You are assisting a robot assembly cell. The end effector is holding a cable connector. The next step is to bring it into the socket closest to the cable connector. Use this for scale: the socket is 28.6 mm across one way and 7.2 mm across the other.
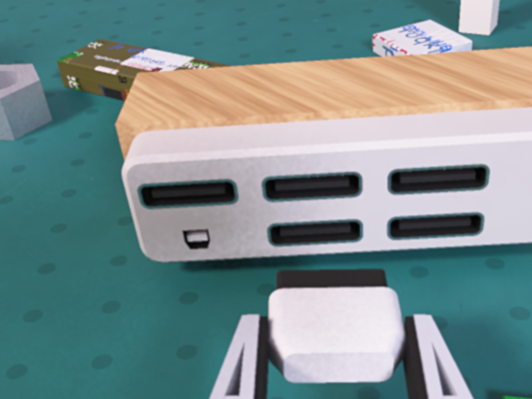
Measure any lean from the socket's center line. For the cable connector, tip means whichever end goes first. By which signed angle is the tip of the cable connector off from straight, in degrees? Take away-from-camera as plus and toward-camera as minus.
+2°
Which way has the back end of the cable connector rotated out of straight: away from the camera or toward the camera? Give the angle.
Toward the camera, 2°
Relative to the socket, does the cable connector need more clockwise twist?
No.
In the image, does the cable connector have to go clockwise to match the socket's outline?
No.
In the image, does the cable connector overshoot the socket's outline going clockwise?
Yes.
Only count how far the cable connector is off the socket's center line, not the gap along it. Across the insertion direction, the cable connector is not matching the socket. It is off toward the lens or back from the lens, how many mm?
Back from the lens, 1 mm.
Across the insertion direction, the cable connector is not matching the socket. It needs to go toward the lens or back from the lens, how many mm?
Toward the lens, 1 mm.
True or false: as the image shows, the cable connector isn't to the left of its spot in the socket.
True
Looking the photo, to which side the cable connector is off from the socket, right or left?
Right
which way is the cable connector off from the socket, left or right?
right
